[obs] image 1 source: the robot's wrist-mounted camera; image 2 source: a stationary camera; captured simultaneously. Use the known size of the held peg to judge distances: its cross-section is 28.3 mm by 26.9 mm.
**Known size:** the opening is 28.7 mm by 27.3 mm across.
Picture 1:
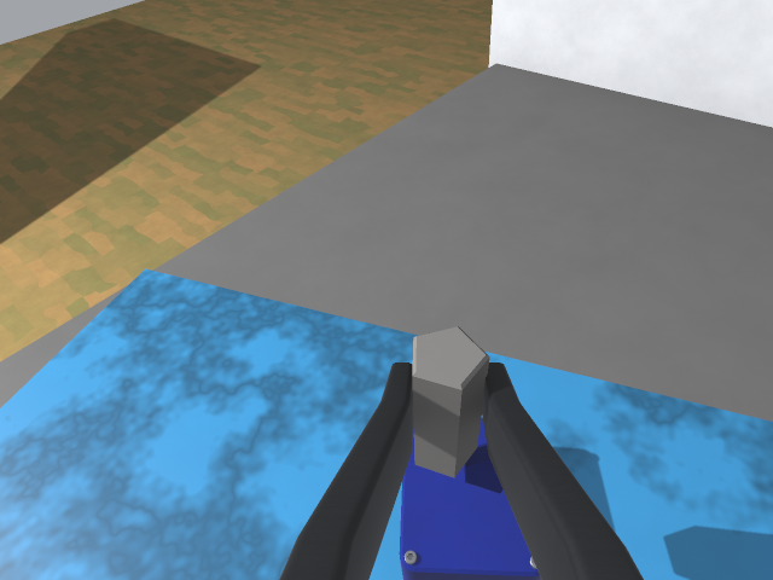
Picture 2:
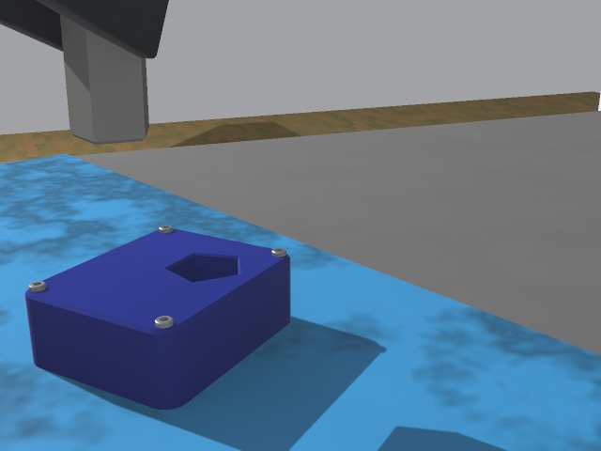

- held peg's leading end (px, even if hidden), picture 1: (442, 448)
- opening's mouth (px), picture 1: (489, 466)
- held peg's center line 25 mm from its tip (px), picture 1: (444, 416)
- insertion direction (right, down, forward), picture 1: [0.07, 0.72, 0.69]
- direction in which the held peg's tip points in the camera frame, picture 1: [0.05, 0.71, 0.70]
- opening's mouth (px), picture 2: (206, 266)
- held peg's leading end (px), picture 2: (113, 136)
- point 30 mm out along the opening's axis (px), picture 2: (203, 191)
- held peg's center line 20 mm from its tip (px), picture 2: (109, 79)
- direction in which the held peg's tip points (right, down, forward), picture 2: [-0.02, 0.94, 0.34]
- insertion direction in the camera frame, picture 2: [0.00, 0.95, 0.32]
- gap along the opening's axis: 51.8 mm
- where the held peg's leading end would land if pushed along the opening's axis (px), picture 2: (124, 270)
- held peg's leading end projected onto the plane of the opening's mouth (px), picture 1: (442, 500)
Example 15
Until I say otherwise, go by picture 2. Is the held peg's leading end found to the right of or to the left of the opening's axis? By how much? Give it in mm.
31.0 mm left
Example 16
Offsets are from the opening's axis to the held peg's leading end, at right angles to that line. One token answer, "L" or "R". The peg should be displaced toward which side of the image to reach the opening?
R
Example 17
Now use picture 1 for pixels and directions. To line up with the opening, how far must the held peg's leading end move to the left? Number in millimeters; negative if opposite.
-22.4
